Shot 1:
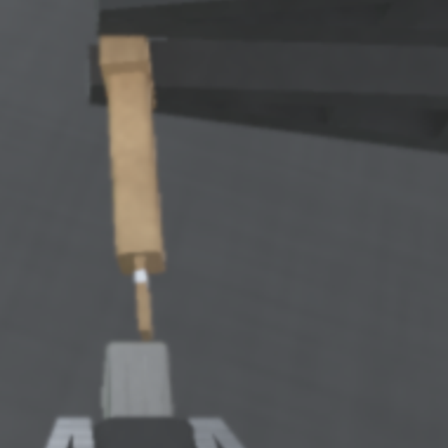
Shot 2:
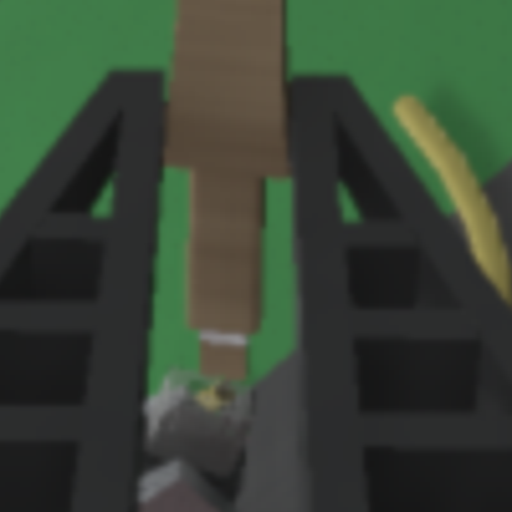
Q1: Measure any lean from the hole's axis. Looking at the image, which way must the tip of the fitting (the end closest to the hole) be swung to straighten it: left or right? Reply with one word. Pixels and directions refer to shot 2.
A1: left

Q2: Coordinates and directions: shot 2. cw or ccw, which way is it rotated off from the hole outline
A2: cw

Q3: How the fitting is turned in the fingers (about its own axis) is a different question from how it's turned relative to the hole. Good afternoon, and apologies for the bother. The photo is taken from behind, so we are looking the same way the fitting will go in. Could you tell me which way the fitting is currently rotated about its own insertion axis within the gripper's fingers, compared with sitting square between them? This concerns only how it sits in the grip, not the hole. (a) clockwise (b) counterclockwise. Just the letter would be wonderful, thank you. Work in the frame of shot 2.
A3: a

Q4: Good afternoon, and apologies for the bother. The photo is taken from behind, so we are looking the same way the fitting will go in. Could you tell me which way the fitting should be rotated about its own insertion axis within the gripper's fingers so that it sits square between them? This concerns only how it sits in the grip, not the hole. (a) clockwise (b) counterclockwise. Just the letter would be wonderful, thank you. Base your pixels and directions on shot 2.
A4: b

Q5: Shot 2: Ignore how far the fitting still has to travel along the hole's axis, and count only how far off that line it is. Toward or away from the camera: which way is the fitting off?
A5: Toward the camera

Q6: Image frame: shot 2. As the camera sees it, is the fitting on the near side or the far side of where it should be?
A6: the near side

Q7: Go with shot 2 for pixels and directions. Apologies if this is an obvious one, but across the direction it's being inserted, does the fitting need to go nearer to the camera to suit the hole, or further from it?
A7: further
